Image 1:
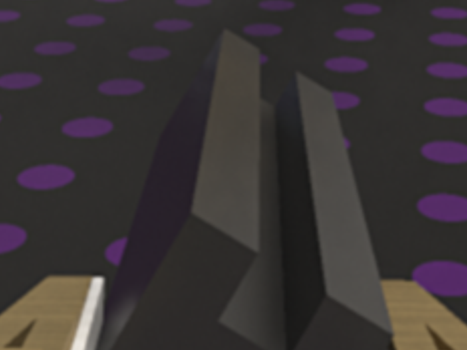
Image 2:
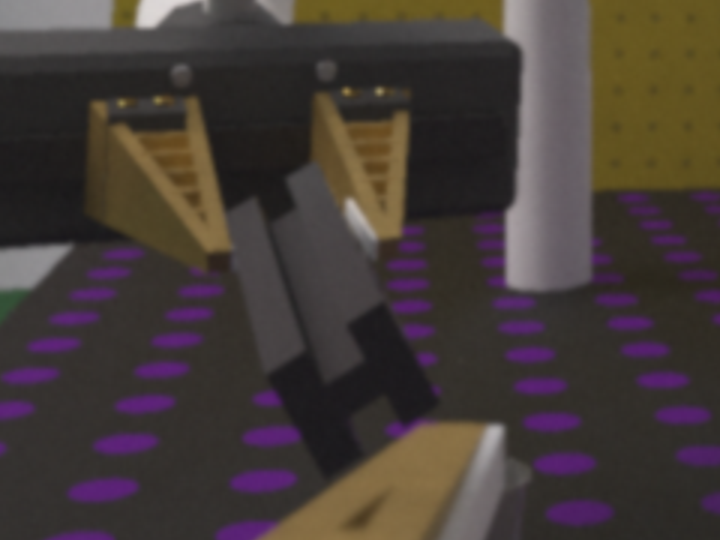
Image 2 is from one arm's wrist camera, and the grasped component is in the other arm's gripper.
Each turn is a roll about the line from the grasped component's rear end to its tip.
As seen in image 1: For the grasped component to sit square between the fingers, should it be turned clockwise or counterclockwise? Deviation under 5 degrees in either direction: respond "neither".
Counterclockwise

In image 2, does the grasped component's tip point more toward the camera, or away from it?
Toward

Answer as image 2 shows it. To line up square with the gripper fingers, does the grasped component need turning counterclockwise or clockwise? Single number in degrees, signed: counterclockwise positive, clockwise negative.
-30

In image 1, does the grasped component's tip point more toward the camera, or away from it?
Away

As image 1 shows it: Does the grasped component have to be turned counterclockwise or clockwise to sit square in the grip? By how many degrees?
Counterclockwise, 30 degrees

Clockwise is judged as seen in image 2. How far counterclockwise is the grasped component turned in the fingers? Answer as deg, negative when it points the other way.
30
